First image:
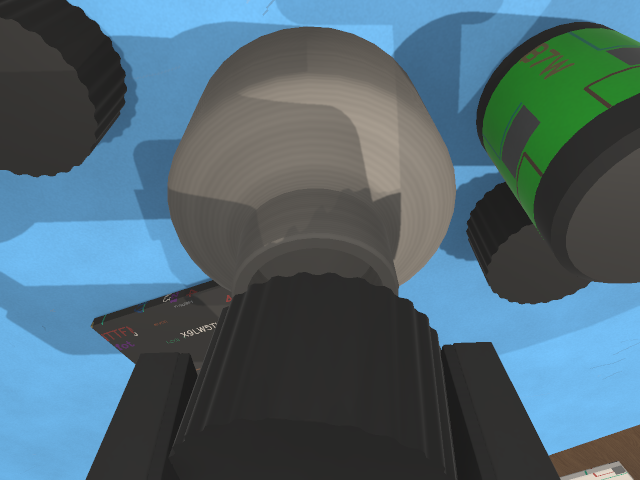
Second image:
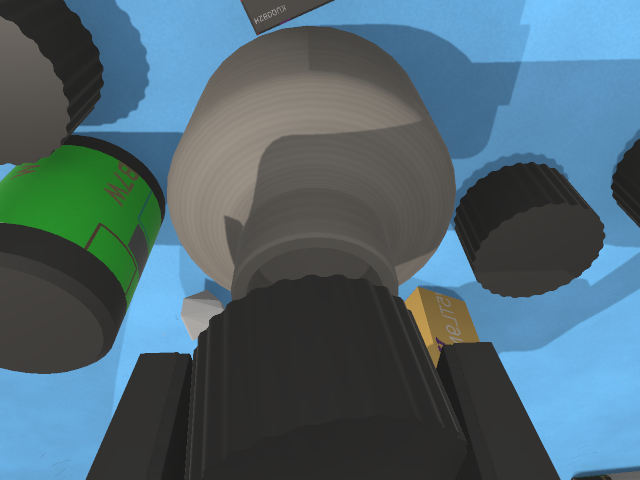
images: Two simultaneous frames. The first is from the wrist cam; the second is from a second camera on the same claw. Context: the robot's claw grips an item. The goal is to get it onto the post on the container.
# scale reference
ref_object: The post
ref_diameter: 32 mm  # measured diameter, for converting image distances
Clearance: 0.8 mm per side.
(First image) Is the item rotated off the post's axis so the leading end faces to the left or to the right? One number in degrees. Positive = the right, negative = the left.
+8

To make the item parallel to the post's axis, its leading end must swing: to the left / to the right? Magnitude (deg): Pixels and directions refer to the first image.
left, 8 deg

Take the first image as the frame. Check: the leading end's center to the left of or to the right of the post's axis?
right
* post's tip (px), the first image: [315, 299]
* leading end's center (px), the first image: [325, 351]
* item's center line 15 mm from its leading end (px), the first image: [316, 439]
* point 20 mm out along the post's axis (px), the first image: [318, 396]
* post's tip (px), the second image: [315, 299]
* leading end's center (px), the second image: [308, 354]
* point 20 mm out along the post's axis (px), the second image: [318, 395]
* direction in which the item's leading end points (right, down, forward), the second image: [-0.16, -0.63, 0.76]
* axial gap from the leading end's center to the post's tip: 12 mm
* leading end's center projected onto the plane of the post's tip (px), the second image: [307, 300]
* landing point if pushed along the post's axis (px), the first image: [323, 298]
